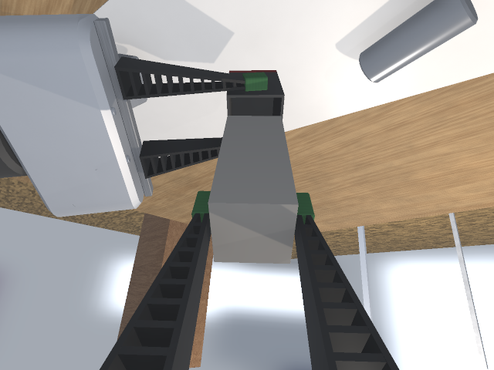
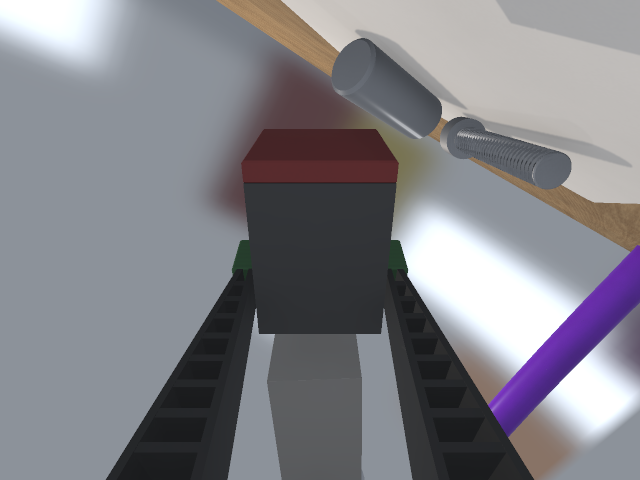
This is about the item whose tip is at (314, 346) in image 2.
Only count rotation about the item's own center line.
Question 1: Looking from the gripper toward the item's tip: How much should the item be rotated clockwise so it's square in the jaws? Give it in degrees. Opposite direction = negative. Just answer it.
0
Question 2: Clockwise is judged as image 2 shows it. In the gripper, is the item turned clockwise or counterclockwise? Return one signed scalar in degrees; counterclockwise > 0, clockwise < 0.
0
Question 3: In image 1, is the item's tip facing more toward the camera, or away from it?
Away
